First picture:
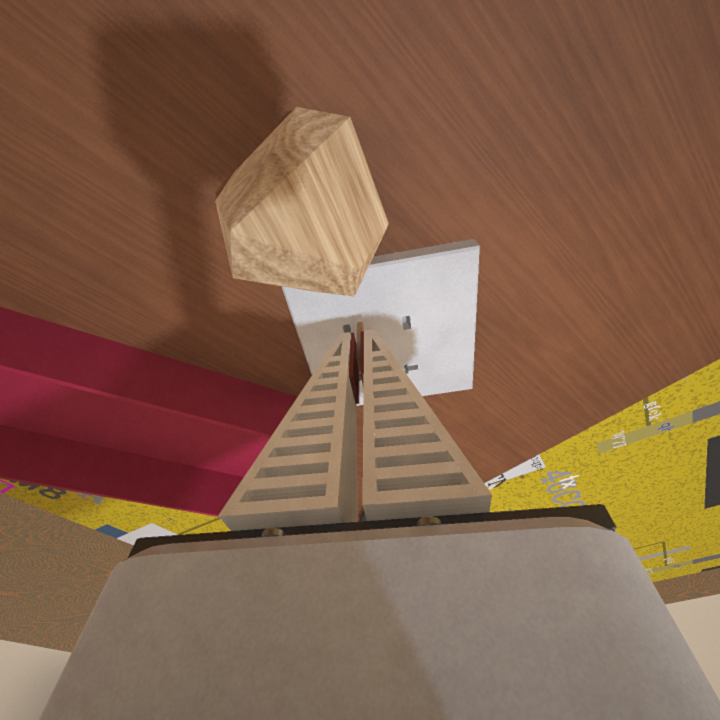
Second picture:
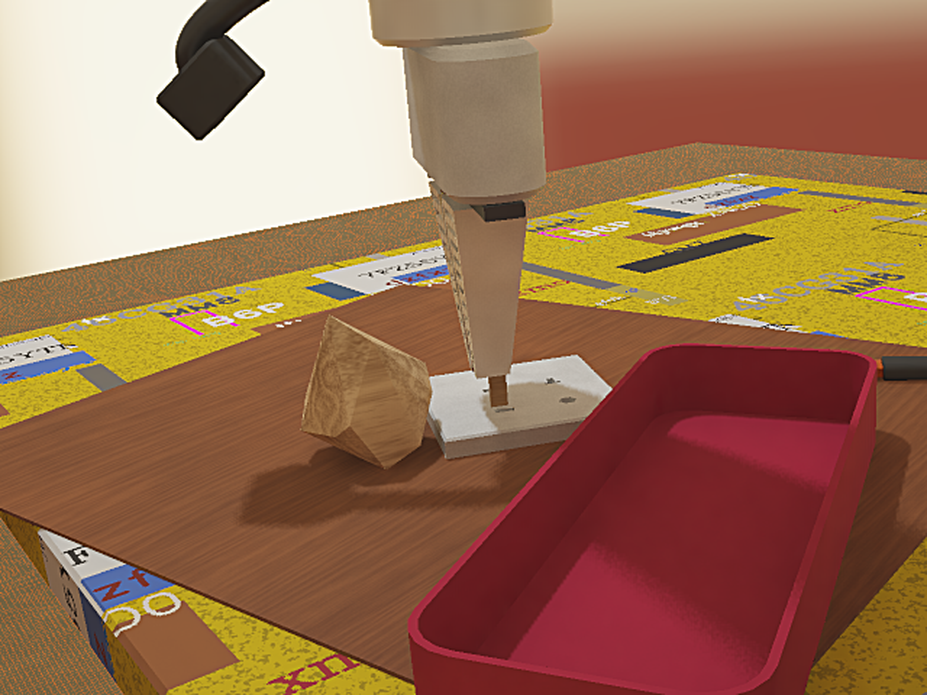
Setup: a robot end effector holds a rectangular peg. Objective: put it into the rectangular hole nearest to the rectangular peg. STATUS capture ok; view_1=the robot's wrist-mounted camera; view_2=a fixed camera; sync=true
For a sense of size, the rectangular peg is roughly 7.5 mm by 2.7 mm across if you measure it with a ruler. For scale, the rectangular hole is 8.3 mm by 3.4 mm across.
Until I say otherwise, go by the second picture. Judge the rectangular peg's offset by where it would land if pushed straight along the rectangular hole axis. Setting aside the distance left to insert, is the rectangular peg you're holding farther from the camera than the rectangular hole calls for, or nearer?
Farther
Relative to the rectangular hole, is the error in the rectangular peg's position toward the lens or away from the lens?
Away from the lens
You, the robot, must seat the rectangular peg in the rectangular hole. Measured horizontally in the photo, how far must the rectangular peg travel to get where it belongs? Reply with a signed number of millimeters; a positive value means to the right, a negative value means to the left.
+2.3 mm
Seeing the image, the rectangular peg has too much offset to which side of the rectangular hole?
The left
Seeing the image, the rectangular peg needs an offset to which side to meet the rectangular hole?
The right
